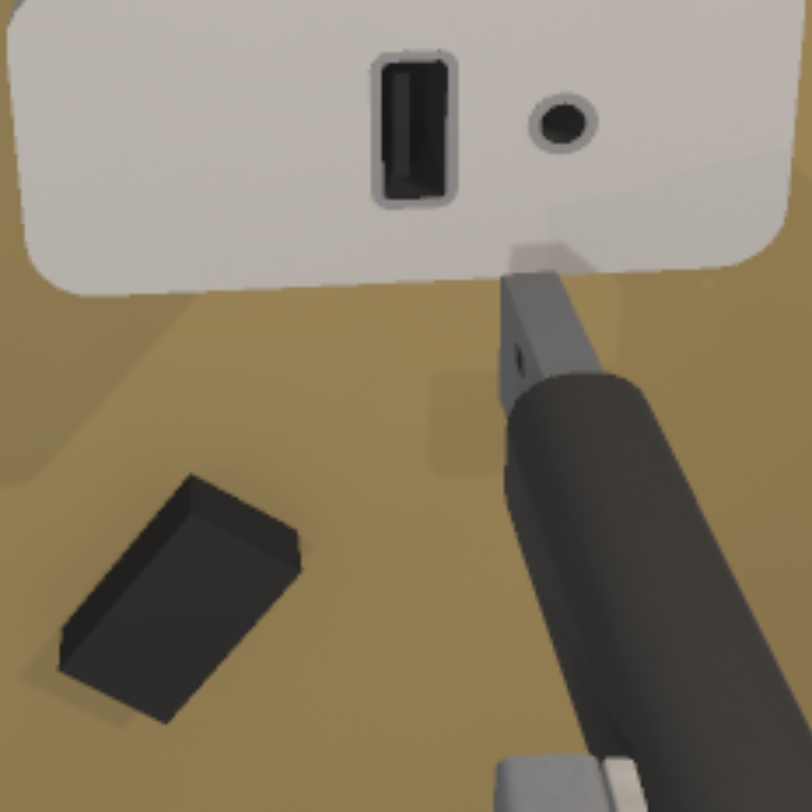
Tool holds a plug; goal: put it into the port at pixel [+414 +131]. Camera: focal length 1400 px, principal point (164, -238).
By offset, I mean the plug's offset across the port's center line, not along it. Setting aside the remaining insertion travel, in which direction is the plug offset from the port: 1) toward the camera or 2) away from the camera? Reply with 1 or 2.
2
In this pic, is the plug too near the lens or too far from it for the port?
Too far
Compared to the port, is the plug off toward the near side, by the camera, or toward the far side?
Toward the far side, 16.4 mm.
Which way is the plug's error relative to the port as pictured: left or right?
Right
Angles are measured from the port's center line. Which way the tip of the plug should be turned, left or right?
It should be turned to the right.
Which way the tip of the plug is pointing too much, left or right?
It points too much to the left.
